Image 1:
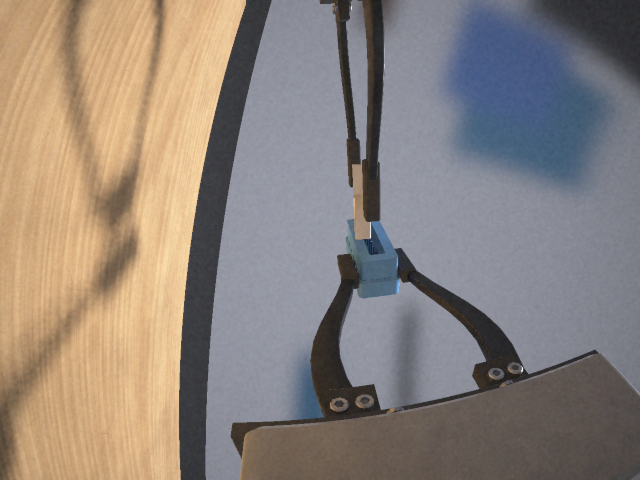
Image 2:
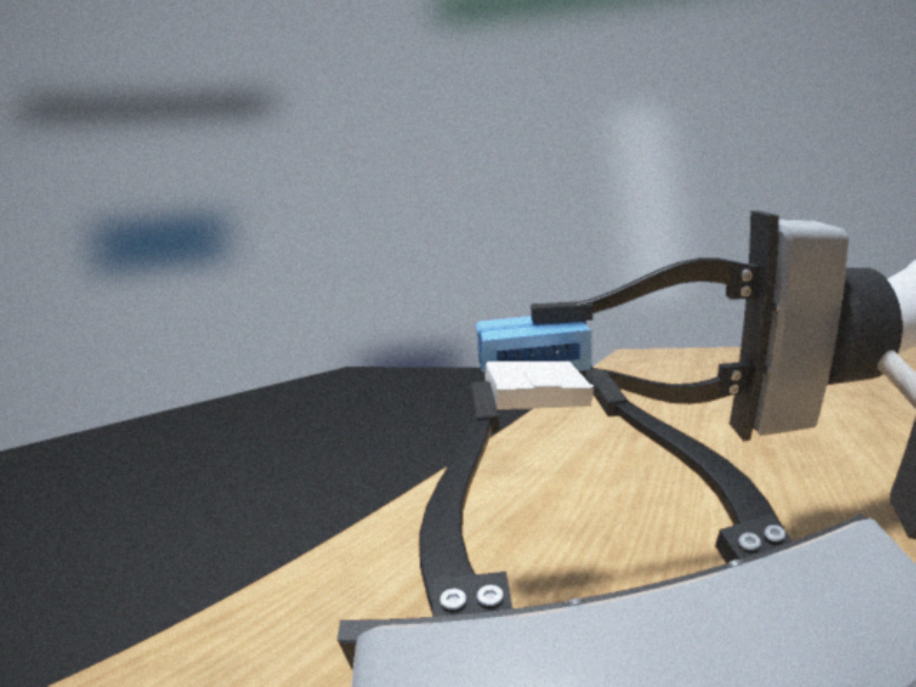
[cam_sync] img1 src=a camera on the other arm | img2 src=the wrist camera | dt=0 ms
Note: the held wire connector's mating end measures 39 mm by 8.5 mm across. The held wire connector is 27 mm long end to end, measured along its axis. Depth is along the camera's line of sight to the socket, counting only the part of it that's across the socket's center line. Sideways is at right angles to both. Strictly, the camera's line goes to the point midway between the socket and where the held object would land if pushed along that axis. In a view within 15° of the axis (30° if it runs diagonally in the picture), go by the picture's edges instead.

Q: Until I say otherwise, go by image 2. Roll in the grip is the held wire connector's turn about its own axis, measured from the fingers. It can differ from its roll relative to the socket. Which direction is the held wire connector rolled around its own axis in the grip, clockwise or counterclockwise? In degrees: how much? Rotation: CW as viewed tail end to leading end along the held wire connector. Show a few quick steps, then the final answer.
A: Across its leading end, its midline runs from (485, 371) to (568, 370)
Square in the fingers, that would run from (485, 377) to (569, 364)
So it's rolled about 8° clockwise
Answer: Clockwise, 8°
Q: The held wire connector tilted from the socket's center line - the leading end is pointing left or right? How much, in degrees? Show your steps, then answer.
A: Leading end at (528, 370)
20 mm back along its center line: (541, 390)
If it were straight, that would be at (537, 390)
The difference has a component of 3.9 px right
At about 2.44 px/mm, that's 3.9 / 2.44 = 1.6 mm
Its tail end leans asin(1.6 / 20) = 5° that way, so its leading end points left
Answer: Left, 5°
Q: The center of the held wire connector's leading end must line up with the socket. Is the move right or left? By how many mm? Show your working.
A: Leading end at (528, 370), socket at (539, 355)
Gap along the axis ≈ 7.5 mm
Pushed straight in, it lands at (525, 364)
Its miss has a component of 16.5 px left
Scale that way ≈ 2.17 px/mm
Offset = 16.5 / 2.17 = 7.6 mm
Answer: Right, 7.6 mm
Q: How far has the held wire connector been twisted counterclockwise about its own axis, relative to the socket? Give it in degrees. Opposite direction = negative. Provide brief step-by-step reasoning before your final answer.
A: Across its leading end, its midline runs from (485, 371) to (568, 370)
Matched to the socket, that would run from (485, 377) to (569, 364)
So it's rolled about 8° clockwise
Answer: -8
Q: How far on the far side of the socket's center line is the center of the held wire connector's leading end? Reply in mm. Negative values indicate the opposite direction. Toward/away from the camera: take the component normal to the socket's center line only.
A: 0.9
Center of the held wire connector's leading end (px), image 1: (361, 220)
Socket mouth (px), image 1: (370, 236)
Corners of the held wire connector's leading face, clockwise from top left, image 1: (353, 205), (367, 204), (370, 239), (355, 239)
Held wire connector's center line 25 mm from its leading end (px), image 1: (361, 181)
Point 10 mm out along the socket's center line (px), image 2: (543, 363)
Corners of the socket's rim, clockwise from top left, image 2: (496, 350), (580, 342), (580, 359), (497, 368)
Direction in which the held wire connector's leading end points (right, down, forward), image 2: [-0.13, -0.34, 0.93]
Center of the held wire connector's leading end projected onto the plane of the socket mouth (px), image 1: (361, 232)
